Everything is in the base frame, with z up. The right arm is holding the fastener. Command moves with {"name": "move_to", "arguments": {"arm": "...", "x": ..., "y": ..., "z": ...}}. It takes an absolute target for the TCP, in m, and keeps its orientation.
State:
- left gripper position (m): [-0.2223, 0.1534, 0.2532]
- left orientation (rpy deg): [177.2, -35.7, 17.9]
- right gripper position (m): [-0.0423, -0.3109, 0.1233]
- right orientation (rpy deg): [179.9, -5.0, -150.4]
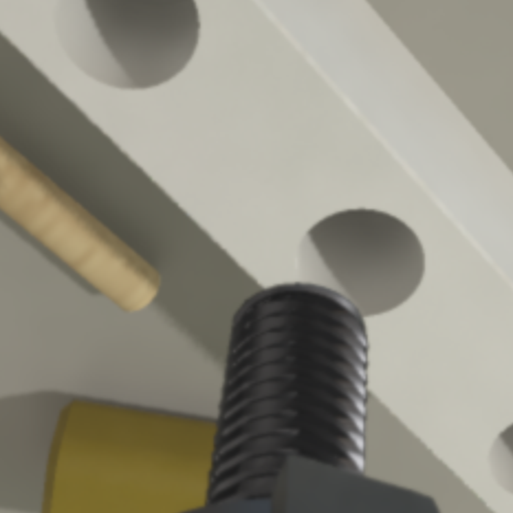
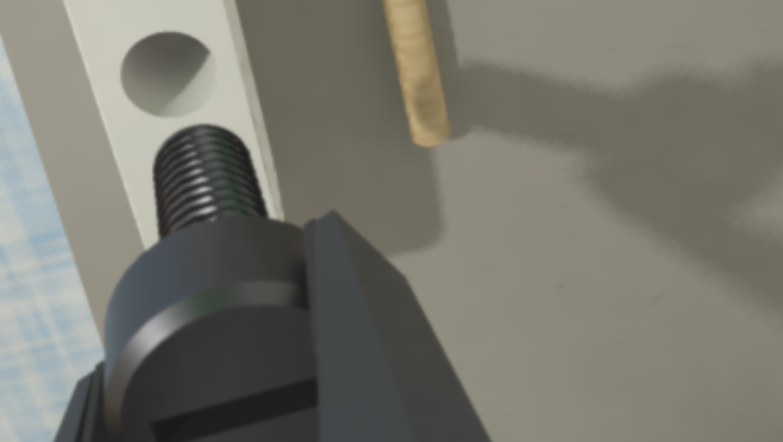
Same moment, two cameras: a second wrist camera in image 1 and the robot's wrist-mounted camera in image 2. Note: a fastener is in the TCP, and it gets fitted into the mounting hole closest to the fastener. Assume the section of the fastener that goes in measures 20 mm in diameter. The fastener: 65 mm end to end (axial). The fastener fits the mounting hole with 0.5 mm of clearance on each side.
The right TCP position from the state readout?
[-0.0423, -0.3109, 0.1233]
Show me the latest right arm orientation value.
[179.9, -5.0, -150.4]
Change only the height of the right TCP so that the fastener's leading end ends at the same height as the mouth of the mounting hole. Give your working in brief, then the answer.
Now at [-0.0423, -0.3109, 0.1233]
Move by [0.0000, 0.0000, -0.0237]
x: -0.0423 + 0.0000 = -0.0423
y: -0.3109 + 0.0000 = -0.3109
z: 0.1233 - 0.0237 = 0.0996
So: {"name": "move_to", "arguments": {"arm": "right", "x": -0.0423, "y": -0.3109, "z": 0.0996}}
